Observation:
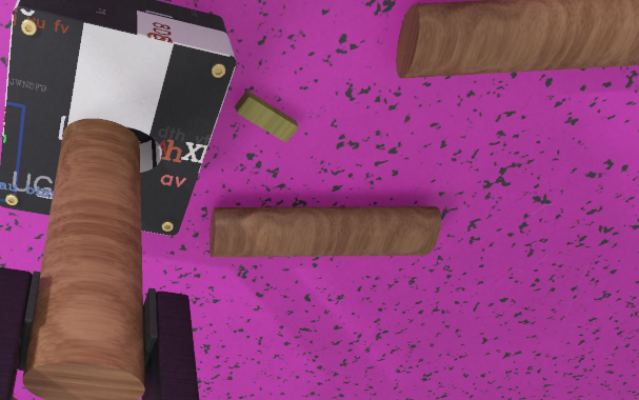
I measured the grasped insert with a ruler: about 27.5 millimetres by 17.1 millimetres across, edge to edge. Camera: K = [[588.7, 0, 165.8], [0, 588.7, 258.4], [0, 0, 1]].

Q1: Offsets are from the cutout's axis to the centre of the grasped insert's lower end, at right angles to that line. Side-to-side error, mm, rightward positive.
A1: -7 mm
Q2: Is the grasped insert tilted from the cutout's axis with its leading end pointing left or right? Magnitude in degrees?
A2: 0.0 degrees
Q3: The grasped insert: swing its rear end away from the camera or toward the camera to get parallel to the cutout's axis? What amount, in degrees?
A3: 0.0 degrees
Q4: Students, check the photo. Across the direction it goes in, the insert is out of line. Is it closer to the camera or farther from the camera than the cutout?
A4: Closer
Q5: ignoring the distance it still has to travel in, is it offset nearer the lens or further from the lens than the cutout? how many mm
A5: nearer the lens, 4 mm
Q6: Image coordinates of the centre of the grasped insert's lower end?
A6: (101, 140)
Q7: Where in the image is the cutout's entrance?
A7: (121, 150)
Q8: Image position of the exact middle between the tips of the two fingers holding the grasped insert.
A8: (89, 304)
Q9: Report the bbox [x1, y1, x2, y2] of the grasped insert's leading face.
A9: [63, 118, 139, 161]
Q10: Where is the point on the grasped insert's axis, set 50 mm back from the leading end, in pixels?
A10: (95, 229)
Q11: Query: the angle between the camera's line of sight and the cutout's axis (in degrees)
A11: 31.7 degrees
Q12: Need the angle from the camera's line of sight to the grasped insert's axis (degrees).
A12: 30.9 degrees
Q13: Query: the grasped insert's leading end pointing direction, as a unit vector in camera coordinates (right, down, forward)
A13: [-0.04, -0.67, 0.74]
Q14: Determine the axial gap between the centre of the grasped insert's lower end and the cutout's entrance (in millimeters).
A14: 1 mm
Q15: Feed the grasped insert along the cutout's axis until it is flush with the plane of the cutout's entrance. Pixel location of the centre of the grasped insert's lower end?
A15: (101, 138)
